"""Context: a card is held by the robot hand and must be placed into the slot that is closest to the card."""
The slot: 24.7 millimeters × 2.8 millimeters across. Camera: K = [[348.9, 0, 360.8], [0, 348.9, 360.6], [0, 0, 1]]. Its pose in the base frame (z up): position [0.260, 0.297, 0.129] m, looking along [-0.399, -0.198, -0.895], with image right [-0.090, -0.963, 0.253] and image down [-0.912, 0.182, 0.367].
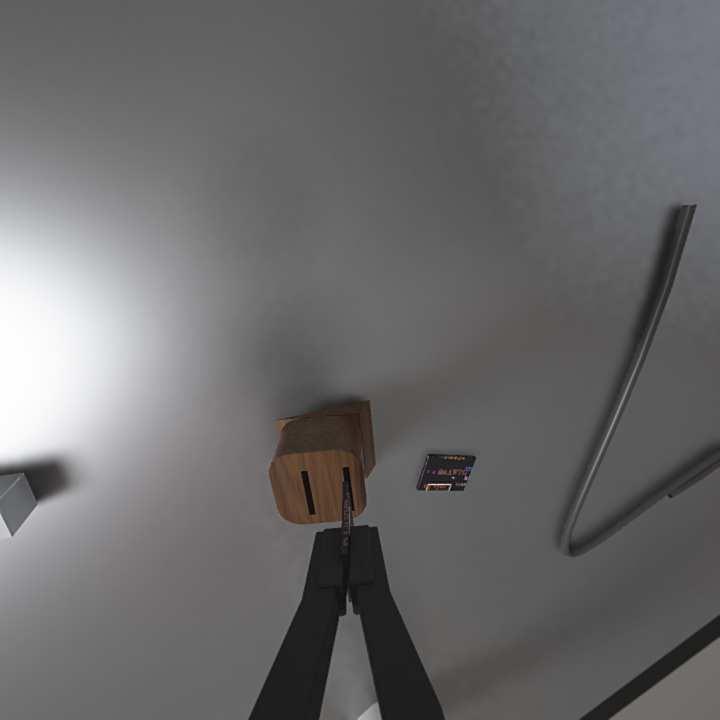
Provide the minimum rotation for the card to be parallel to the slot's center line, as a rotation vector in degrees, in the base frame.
[0, 0, 0]

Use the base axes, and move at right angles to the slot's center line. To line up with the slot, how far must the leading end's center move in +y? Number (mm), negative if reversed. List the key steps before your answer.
Move right ≈ 0.1 mm, along [-0.10, -0.97, 0.22]
Move away from the camera ≈ -0.1 mm, along [-0.99, 0.10, -0.02]
y: 0.1 × -0.97 + -0.1 × 0.1 = -0.1 mm
Answer: -0.1

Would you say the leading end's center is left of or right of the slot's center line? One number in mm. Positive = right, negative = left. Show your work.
Leading end at (348, 503), slot at (348, 489)
Gap along the axis ≈ 7.6 mm
Pushed straight in, it lands at (348, 489)
Its miss has a component of 0.2 px left
Scale that way ≈ 2.33 px/mm
Offset = 0.2 / 2.33 = 0.1 mm
Answer: -0.1

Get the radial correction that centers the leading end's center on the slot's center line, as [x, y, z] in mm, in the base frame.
[0.1, -0.1, 0.0]

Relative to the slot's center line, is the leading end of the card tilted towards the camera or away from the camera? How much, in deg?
0°

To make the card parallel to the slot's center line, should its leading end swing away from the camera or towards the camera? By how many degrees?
0°

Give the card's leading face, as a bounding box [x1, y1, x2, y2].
[342, 480, 353, 525]

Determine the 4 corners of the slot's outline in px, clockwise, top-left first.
(342, 467), (349, 466), (354, 510), (348, 511)
